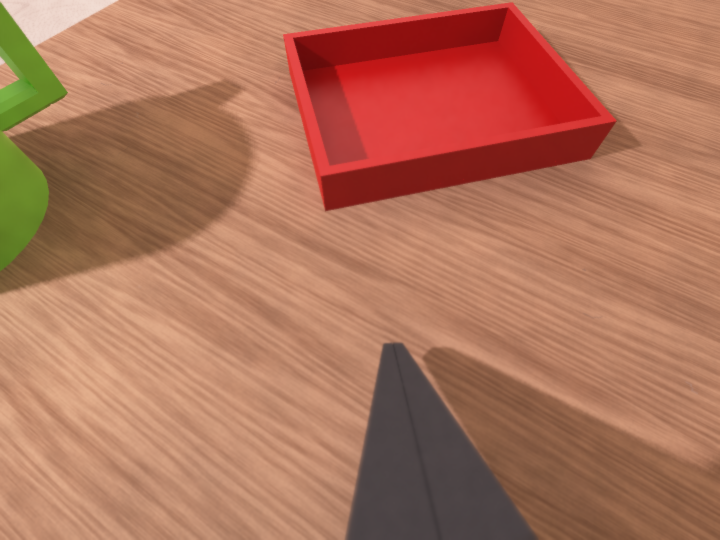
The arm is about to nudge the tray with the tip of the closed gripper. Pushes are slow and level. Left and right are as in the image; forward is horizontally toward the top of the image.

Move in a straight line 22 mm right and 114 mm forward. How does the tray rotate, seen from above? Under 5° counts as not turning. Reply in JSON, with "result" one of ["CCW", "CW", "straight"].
{"result": "straight"}

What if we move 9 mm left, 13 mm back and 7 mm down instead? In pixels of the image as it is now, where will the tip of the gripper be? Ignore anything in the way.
[362, 400]

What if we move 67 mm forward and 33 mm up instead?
[390, 92]
